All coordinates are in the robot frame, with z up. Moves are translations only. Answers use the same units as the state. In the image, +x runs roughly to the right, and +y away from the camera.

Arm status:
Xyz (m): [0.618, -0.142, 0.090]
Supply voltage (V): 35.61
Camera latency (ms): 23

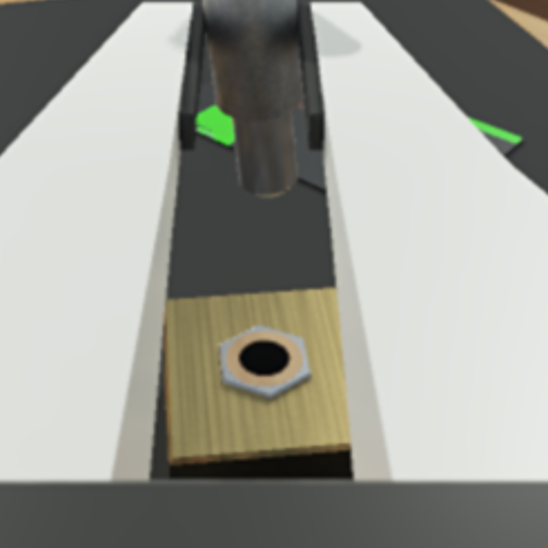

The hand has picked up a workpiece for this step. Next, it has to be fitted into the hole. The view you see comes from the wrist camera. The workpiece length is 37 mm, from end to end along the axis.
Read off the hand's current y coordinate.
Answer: -0.142 m

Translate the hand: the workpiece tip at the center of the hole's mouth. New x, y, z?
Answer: [0.617, -0.129, 0.047]

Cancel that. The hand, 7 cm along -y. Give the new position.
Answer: [0.618, -0.212, 0.090]
